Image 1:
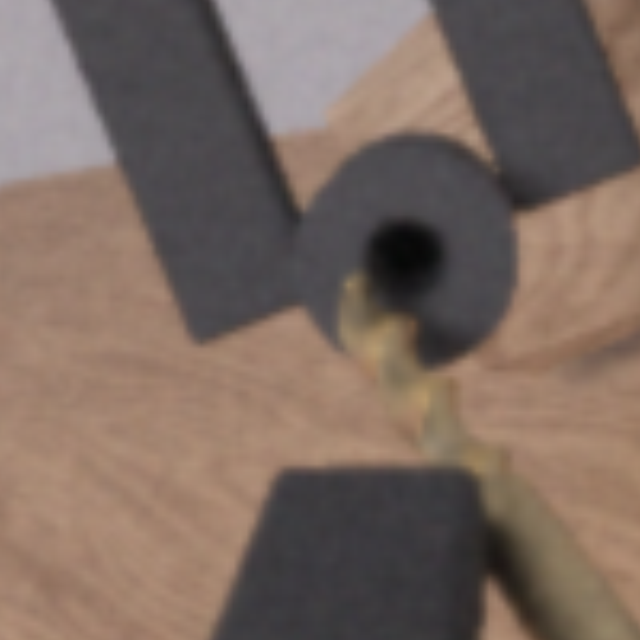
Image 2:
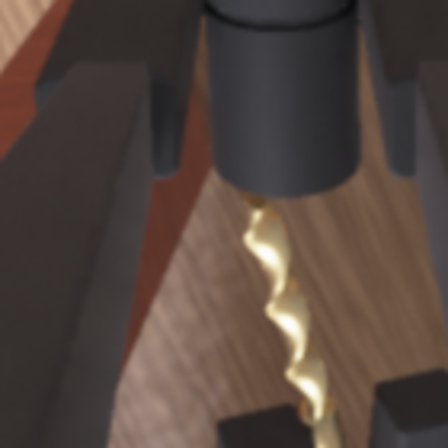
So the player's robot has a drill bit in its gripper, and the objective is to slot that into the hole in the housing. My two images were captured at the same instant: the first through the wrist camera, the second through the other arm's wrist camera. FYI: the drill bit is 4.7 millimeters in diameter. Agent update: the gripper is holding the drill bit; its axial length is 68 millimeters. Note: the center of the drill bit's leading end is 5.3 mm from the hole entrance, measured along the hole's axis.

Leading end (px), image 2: [253, 195]
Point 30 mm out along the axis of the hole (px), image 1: [388, 317]

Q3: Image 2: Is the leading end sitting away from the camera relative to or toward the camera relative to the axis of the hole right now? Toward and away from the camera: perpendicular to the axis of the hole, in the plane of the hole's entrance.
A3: Away
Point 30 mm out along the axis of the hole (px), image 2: [294, 392]
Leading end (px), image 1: [358, 305]
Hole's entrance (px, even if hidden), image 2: [286, 157]

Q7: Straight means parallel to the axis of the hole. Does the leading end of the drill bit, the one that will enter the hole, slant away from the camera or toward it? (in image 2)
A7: toward

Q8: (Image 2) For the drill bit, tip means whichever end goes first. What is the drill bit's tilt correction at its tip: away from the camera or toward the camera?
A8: The tip needs 15° away from the camera.

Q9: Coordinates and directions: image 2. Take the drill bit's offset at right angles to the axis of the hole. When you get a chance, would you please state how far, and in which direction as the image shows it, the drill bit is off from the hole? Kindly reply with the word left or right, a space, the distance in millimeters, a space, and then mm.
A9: left 3.7 mm
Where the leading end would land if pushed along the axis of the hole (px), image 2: [251, 152]
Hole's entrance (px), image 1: [406, 261]
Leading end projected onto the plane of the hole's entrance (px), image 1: [362, 296]
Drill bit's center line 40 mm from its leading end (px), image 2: [319, 417]

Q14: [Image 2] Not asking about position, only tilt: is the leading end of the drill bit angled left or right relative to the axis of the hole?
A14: Left

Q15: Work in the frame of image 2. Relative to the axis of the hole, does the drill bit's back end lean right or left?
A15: Right

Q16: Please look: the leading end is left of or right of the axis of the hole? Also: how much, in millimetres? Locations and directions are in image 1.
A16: Left, 3.0 mm

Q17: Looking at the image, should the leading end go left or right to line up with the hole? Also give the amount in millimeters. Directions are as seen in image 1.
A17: Right, 3.0 mm

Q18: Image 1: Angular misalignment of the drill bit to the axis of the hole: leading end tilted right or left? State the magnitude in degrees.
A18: Left, 14°

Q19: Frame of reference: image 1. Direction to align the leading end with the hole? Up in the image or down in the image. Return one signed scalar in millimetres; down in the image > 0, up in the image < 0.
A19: -2.4
